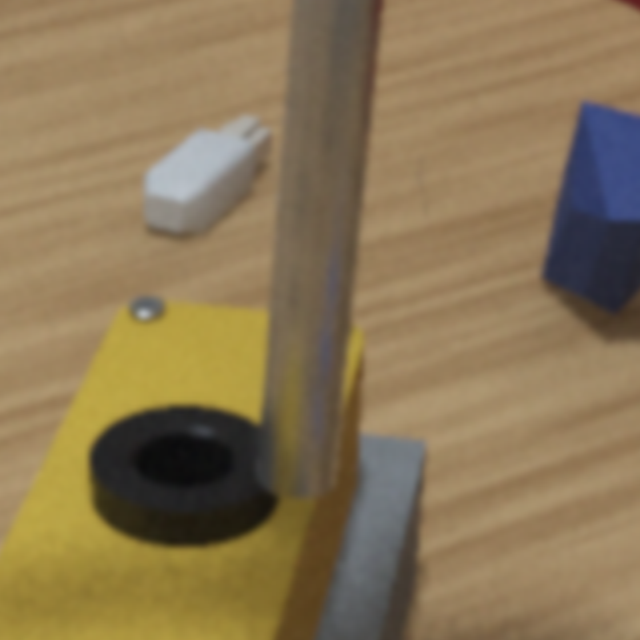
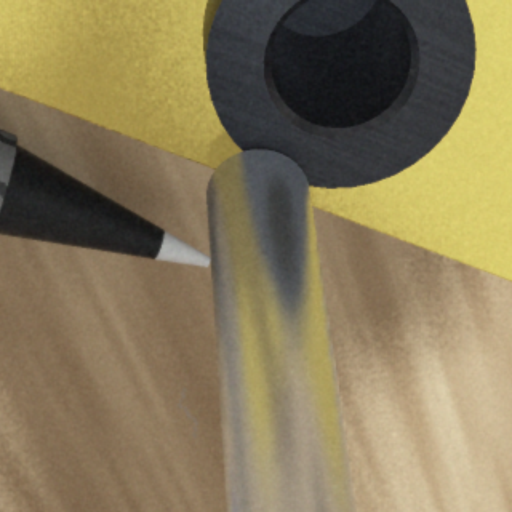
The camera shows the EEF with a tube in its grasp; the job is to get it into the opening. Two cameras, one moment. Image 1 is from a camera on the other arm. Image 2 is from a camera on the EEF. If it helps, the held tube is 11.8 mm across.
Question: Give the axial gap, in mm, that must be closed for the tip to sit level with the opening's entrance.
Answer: 0.4 mm

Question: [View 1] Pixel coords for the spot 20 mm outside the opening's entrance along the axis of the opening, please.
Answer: (183, 343)

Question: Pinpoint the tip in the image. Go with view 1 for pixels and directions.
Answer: (295, 475)

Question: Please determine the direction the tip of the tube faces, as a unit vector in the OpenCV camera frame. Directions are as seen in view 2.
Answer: [-0.10, -0.74, 0.67]

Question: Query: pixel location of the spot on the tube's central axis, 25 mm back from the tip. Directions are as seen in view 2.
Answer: (272, 330)

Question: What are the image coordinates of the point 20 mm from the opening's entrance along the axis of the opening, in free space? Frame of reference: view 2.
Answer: (364, 157)

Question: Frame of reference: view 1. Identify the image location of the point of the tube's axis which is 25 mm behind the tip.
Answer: (308, 331)

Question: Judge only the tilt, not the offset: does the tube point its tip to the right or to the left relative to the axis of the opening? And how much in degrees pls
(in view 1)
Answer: 3 degrees left

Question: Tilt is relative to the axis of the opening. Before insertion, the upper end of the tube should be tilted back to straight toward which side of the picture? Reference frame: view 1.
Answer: Left

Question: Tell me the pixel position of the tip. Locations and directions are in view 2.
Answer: (258, 195)

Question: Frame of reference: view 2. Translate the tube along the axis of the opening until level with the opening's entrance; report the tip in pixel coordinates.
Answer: (258, 194)

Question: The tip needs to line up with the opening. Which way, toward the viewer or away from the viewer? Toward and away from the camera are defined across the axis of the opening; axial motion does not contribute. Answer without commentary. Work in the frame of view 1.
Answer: Away

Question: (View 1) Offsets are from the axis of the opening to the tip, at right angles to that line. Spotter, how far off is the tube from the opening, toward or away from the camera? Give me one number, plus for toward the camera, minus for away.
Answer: +5.5 mm

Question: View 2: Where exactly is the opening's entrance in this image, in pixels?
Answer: (342, 65)

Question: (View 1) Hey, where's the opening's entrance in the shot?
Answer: (184, 455)

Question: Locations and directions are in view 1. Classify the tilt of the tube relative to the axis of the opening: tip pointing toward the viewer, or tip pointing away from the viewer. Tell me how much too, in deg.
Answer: 0 degrees

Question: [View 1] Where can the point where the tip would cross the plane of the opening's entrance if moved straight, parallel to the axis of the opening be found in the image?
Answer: (295, 478)
